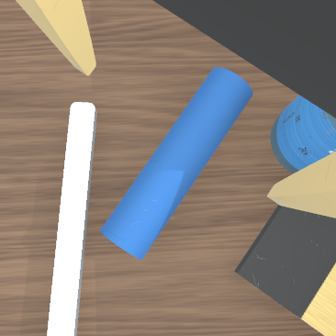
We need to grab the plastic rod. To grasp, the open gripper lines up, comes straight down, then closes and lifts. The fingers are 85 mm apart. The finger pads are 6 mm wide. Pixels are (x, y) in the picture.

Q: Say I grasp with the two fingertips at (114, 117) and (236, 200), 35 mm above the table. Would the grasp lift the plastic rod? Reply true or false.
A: false
